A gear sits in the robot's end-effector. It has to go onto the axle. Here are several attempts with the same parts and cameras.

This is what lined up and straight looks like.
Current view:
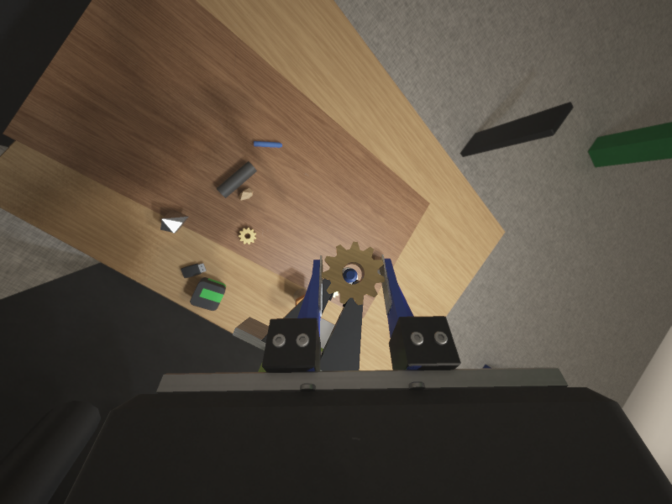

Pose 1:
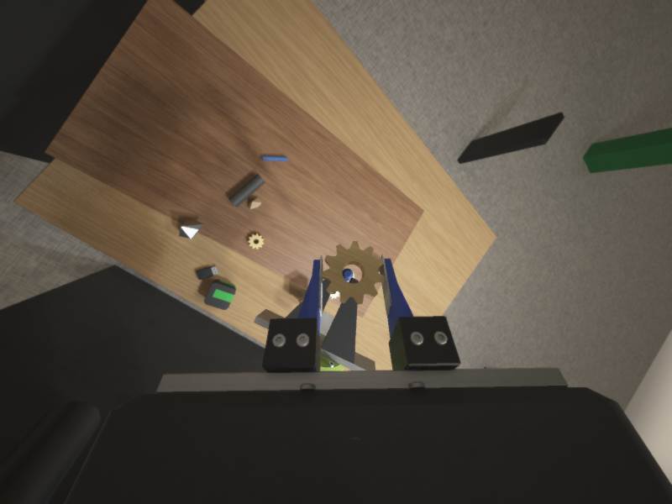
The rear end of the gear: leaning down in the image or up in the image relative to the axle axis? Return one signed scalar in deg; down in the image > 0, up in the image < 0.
-1
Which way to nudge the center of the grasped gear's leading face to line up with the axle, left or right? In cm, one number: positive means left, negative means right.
0.02
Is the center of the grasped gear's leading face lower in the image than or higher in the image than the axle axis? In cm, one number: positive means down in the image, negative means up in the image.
0.37
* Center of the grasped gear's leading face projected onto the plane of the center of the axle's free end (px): (347,278)

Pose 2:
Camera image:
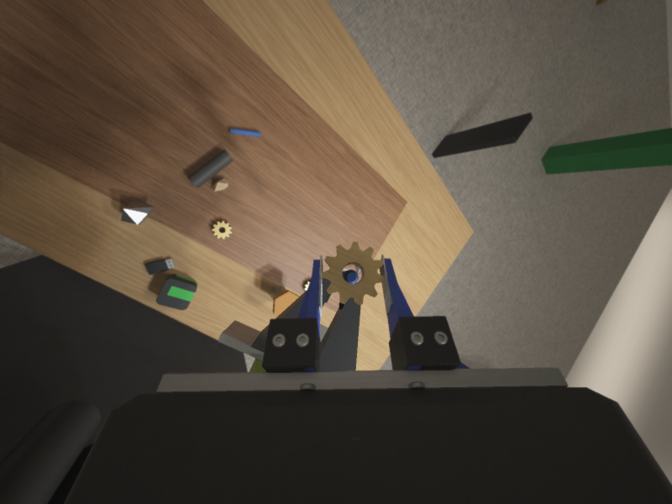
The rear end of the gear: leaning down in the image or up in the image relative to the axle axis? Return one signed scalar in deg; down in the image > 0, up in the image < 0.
-1
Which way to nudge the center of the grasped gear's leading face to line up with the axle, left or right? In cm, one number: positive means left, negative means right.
-0.07
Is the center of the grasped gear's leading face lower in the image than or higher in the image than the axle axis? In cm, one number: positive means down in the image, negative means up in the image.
-0.14
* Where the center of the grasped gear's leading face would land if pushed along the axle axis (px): (350,274)

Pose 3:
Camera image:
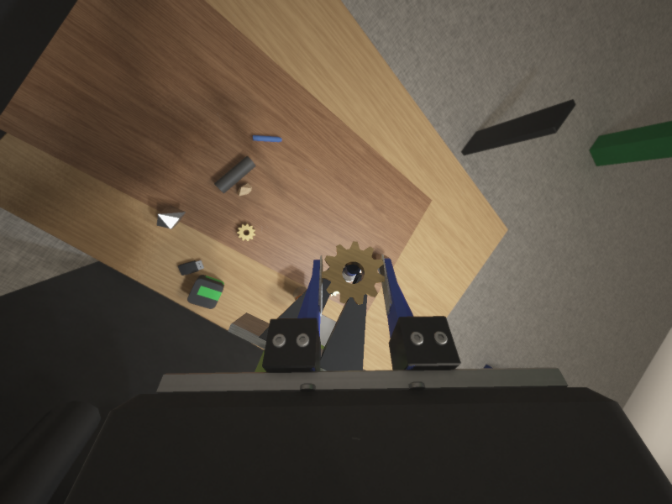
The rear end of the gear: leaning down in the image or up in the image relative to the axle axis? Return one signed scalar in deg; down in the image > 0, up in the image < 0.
-1
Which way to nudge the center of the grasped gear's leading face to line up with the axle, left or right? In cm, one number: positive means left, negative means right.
-0.12
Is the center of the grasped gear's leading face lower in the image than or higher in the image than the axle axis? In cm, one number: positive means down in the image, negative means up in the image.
0.41
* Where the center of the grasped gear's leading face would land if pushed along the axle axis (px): (351,274)

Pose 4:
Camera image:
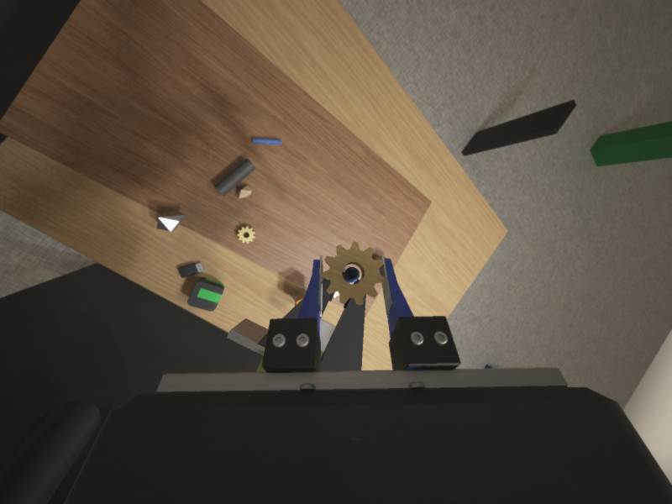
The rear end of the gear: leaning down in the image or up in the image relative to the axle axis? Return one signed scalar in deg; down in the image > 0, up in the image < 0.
0
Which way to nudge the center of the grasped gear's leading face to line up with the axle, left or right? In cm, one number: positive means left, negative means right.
-0.04
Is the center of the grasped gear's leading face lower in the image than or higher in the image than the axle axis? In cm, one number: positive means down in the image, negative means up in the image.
0.00
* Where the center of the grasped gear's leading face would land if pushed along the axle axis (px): (351,274)
